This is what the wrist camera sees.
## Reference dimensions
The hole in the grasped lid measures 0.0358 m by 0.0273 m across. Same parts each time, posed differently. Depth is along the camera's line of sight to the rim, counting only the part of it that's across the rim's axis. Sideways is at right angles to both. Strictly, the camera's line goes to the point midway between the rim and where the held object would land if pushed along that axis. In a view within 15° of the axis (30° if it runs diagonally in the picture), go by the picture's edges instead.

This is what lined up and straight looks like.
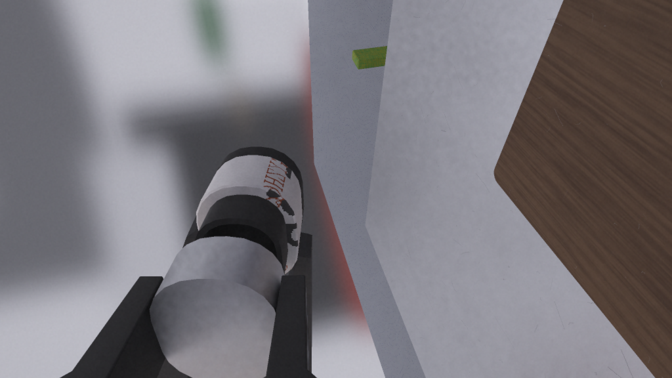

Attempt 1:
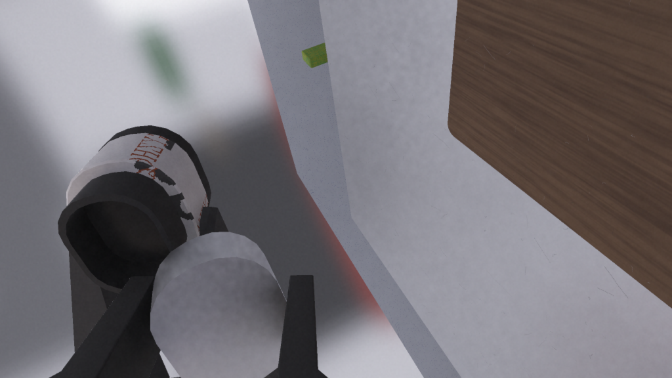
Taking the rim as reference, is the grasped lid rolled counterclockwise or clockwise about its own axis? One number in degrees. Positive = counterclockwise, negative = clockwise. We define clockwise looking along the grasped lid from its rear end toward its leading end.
5
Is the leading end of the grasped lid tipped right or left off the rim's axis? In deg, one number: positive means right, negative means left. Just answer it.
-8
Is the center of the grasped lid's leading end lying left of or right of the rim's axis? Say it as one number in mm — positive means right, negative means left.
29.1
